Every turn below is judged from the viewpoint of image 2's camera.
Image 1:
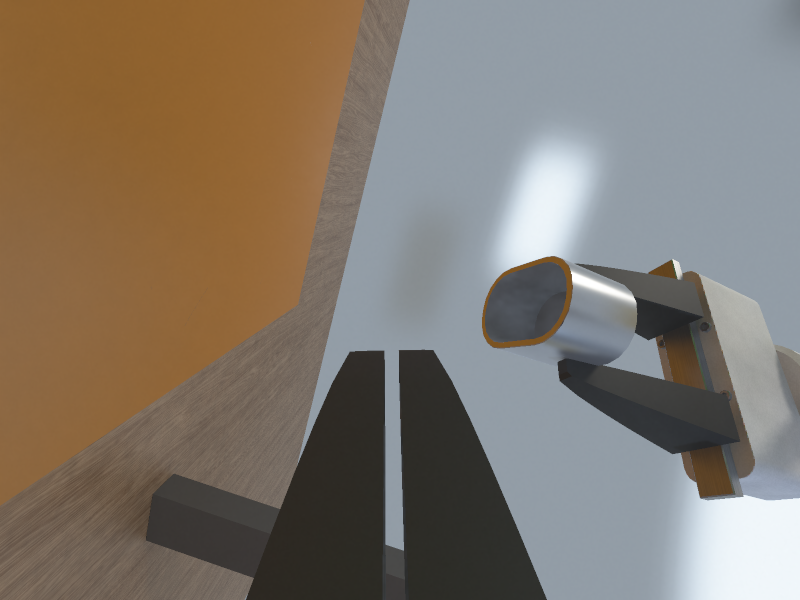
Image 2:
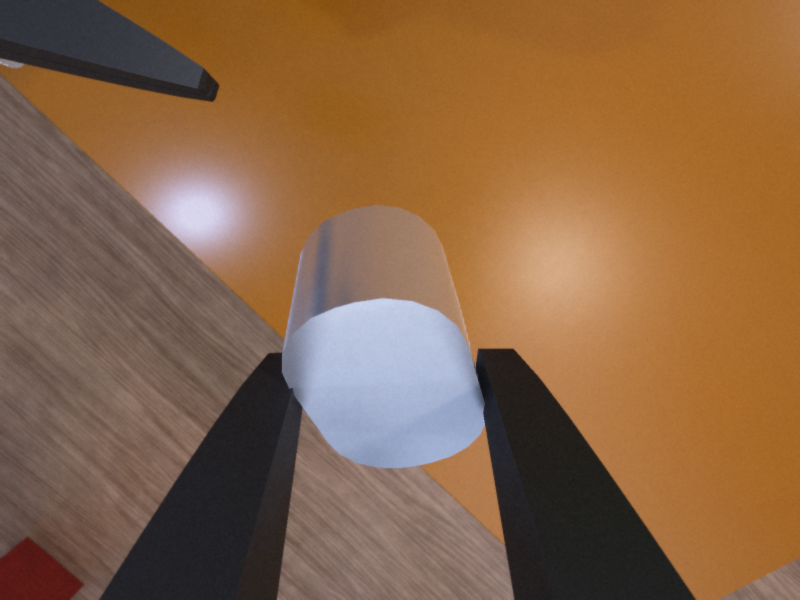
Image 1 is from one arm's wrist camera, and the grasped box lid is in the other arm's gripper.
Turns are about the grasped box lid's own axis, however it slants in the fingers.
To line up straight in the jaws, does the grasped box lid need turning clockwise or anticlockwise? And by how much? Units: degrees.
clockwise, 17°
